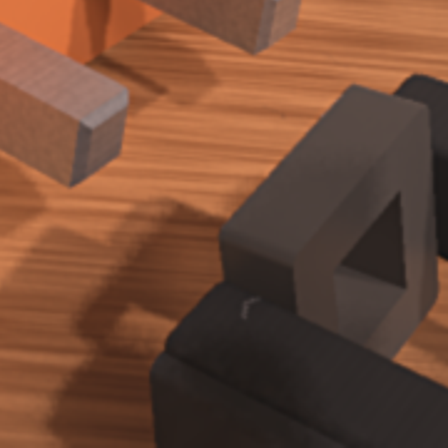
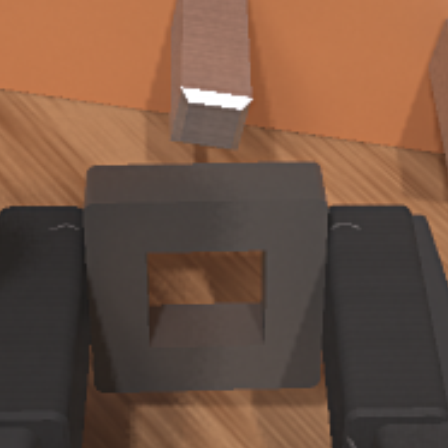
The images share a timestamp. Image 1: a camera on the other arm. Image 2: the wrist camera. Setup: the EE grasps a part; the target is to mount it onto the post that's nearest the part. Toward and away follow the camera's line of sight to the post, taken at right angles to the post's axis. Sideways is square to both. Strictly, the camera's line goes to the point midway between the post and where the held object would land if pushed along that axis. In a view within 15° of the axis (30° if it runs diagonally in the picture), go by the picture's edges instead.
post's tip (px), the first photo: [106, 142]
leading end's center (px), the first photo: [297, 252]
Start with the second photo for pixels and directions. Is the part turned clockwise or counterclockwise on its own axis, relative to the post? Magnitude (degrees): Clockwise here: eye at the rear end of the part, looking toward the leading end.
counterclockwise, 11 deg
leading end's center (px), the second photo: [204, 258]
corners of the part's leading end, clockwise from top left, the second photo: [85, 163], [321, 159], [313, 344], [97, 349]
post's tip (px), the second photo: [210, 125]
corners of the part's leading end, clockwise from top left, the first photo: [353, 77], [369, 271], [240, 431], [214, 230]
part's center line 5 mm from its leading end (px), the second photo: [206, 287]
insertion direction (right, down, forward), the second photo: [-0.03, -0.71, 0.71]
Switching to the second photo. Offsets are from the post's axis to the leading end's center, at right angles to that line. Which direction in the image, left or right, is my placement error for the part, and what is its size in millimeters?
Left, 0.8 mm
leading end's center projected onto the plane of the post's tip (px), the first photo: [101, 147]
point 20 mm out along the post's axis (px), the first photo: [290, 240]
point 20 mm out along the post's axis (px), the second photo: [212, 249]
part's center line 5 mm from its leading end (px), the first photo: [348, 271]
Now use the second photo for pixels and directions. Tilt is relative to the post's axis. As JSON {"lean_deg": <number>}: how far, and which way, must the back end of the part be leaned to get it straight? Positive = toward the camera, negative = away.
{"lean_deg": -10}
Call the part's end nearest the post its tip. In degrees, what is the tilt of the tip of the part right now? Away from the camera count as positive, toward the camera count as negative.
+10°
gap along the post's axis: 21.3 mm
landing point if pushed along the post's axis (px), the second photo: [203, 125]
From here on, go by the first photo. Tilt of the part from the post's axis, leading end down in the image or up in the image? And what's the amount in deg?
down, 7 deg
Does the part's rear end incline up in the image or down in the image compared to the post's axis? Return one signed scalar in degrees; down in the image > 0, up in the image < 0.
-7
